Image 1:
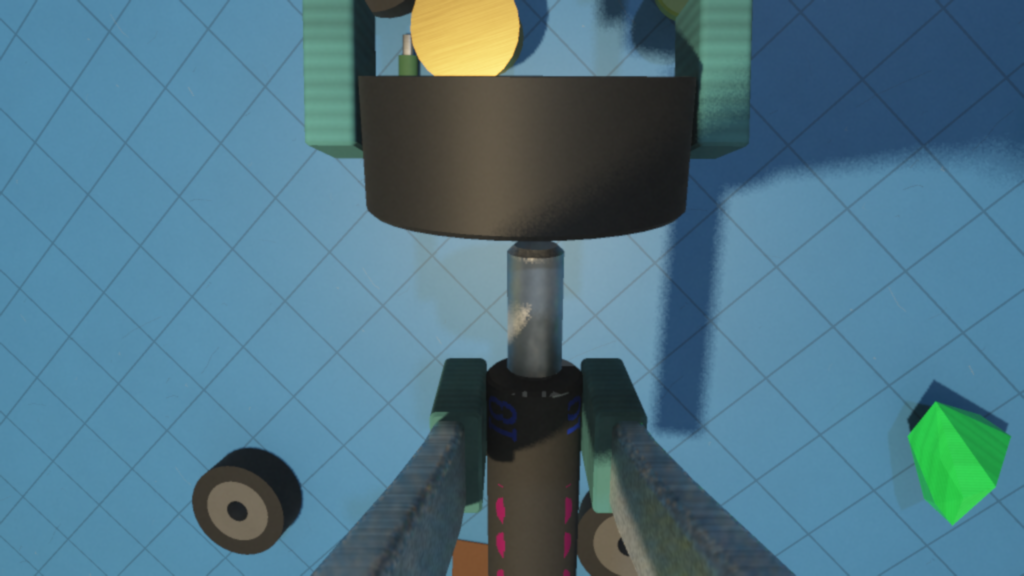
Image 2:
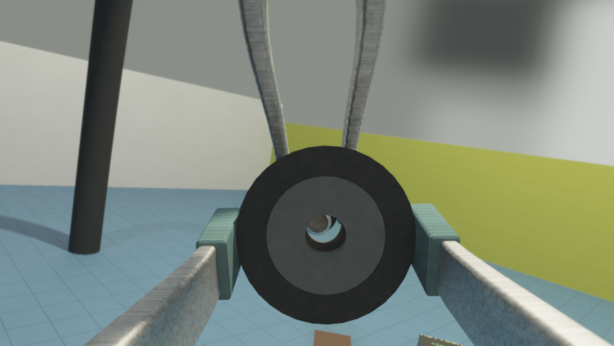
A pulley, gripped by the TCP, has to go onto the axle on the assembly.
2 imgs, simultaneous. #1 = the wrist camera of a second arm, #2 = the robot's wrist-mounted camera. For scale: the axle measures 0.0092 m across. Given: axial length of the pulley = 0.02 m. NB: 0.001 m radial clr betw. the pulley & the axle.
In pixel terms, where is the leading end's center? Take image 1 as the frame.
(525, 206)
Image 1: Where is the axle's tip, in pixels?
(535, 244)
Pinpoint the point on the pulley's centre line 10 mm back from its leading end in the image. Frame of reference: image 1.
(526, 141)
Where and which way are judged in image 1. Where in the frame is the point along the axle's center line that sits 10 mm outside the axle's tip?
(536, 182)
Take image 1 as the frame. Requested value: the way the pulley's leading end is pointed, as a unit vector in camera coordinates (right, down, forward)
[0.00, 0.95, 0.30]
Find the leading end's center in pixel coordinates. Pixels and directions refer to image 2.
(323, 224)
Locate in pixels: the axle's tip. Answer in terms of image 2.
(317, 222)
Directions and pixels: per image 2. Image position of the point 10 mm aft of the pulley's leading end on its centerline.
(324, 229)
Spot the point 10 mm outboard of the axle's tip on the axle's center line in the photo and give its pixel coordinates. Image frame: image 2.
(318, 227)
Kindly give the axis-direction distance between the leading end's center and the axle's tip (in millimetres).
6.3
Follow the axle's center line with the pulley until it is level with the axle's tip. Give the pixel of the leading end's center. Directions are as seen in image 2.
(322, 220)
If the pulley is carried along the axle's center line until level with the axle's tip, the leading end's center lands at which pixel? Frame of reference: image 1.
(525, 245)
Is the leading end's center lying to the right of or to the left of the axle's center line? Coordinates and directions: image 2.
Right
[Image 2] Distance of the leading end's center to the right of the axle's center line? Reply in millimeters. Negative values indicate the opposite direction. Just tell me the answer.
+1.7
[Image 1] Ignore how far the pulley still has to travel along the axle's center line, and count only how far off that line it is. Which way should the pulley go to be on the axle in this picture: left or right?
right
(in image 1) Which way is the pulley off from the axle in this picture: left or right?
left
